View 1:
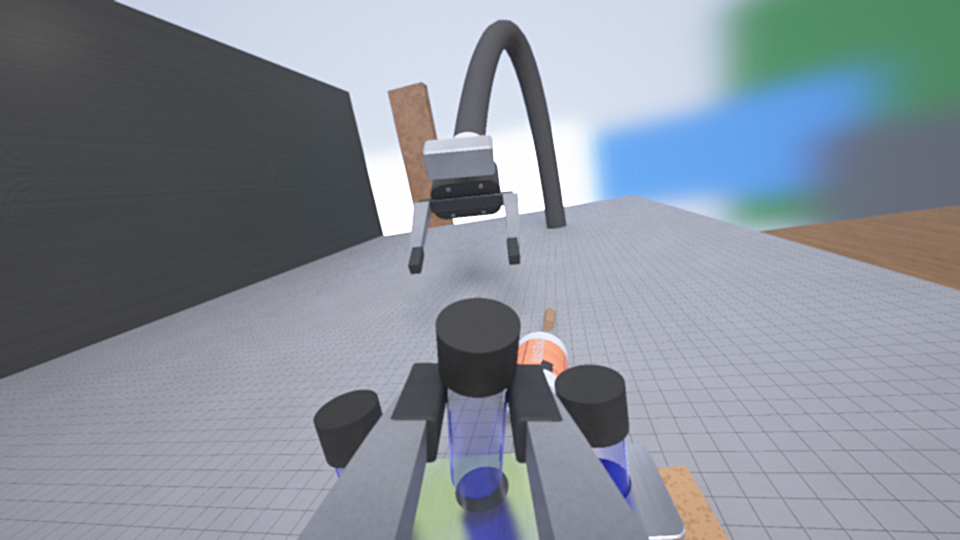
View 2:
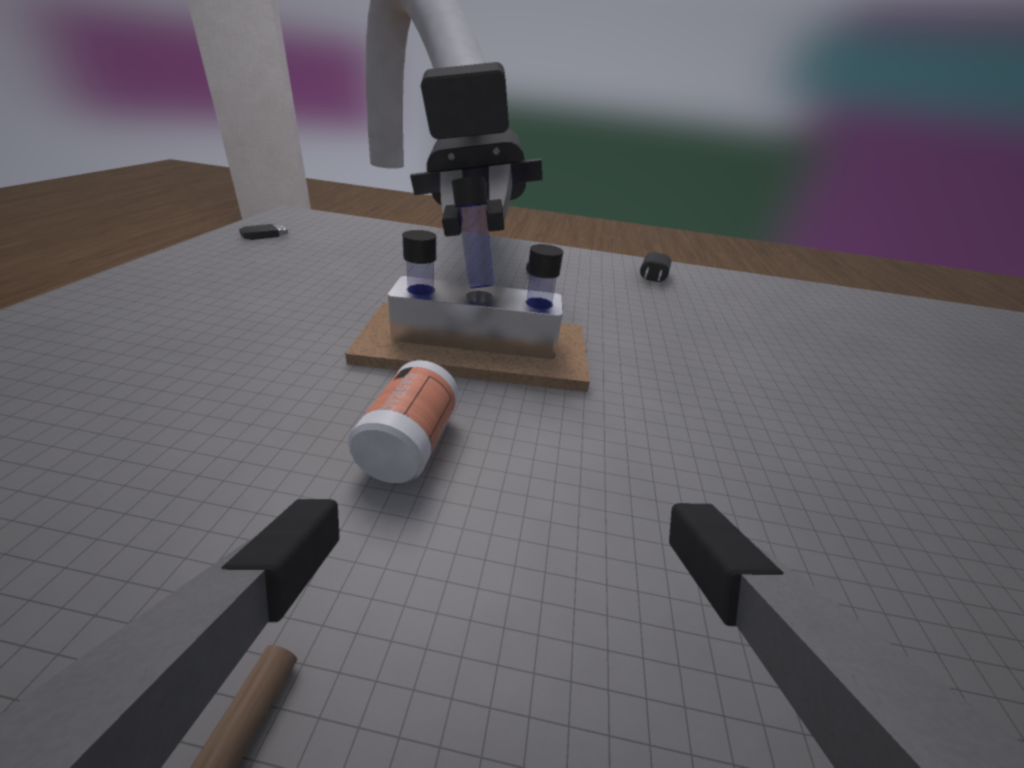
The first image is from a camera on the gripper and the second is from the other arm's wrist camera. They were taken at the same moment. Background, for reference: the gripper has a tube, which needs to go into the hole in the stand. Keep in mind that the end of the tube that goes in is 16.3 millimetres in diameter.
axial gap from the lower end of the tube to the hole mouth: 6 mm
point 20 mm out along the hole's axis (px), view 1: (470, 434)
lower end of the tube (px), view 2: (481, 286)
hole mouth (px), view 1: (481, 487)
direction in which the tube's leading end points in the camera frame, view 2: [0.11, 0.95, 0.31]
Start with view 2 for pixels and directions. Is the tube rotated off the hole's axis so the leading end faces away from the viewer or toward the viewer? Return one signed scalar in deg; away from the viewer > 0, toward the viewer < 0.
-18
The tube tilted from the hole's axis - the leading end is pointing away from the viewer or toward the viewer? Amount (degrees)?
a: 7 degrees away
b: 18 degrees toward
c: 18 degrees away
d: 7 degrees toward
b
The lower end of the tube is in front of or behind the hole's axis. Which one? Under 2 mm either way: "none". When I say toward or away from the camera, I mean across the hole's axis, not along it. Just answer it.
none
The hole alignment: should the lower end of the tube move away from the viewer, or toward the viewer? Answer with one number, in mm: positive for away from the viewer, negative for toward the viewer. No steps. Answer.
0
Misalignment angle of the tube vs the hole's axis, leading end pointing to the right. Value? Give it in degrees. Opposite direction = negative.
11
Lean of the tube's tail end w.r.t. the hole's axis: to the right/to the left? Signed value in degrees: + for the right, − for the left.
-11
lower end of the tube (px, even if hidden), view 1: (476, 472)
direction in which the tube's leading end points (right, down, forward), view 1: [-0.02, 0.86, 0.51]
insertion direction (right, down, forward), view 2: [-0.09, 0.81, 0.57]
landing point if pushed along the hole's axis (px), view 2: (481, 296)
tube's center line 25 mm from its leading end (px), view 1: (476, 422)
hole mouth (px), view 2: (480, 296)
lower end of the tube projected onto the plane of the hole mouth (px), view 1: (479, 489)
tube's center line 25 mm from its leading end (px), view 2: (476, 244)
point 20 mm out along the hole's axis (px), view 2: (481, 265)
